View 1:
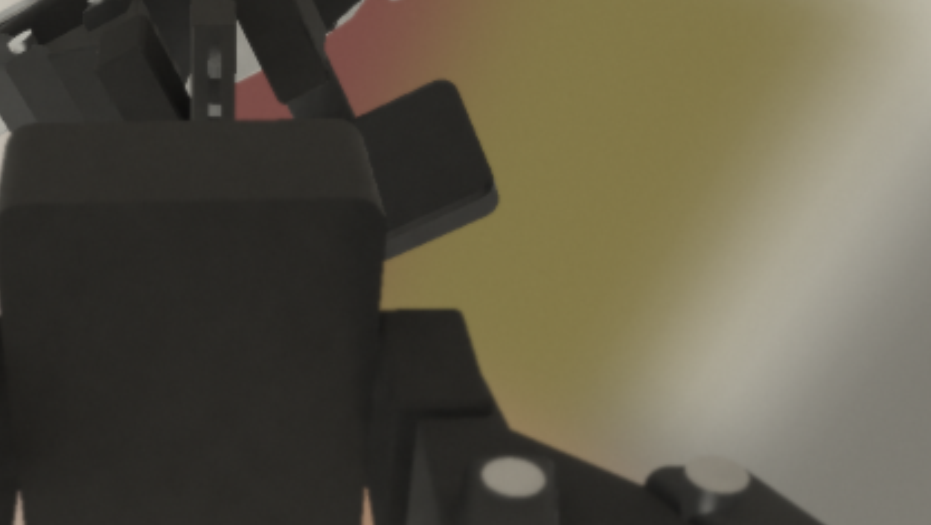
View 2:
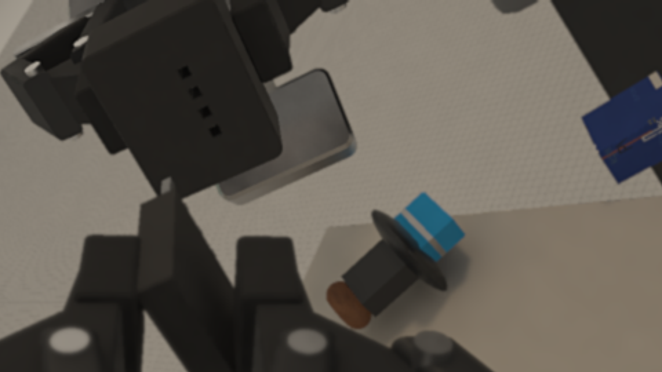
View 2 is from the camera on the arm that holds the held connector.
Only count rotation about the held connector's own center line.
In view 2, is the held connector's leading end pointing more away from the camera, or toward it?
Away

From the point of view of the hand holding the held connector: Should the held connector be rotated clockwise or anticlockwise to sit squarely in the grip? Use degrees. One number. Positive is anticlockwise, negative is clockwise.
-28
